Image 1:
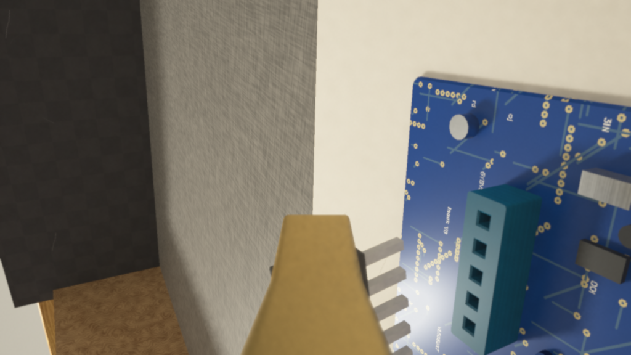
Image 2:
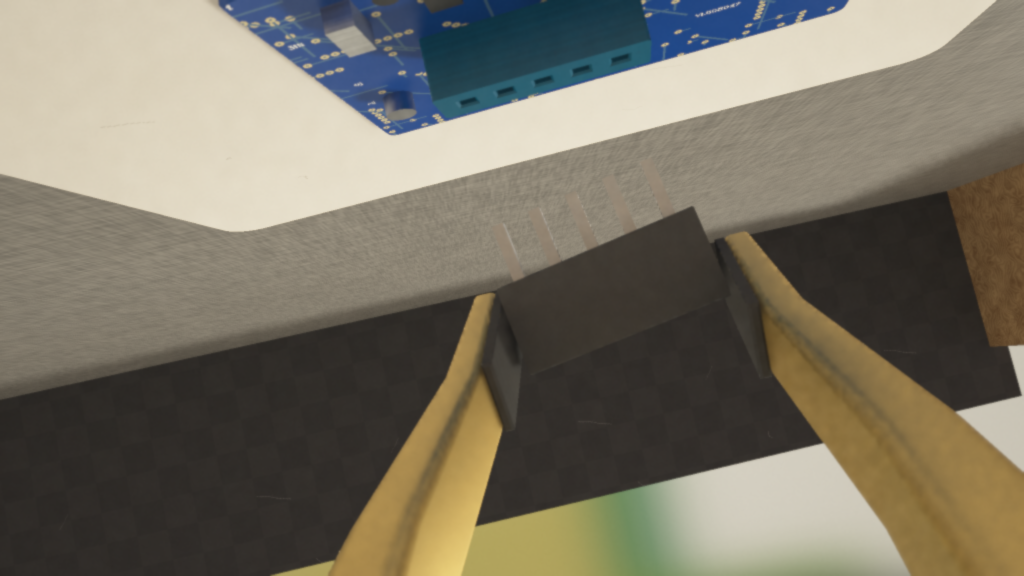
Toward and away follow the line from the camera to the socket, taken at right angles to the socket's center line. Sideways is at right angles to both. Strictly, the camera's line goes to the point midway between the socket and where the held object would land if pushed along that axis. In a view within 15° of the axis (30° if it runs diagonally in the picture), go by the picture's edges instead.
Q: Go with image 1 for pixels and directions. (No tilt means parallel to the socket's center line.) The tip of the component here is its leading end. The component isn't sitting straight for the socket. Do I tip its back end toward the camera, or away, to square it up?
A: Toward

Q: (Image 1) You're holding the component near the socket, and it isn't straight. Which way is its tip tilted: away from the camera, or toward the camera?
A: toward

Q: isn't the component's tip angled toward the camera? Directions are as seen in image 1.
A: yes

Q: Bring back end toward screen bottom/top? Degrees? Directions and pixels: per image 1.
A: Toward screen top, 7°

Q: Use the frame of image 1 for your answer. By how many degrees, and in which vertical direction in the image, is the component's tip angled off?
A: 7° up
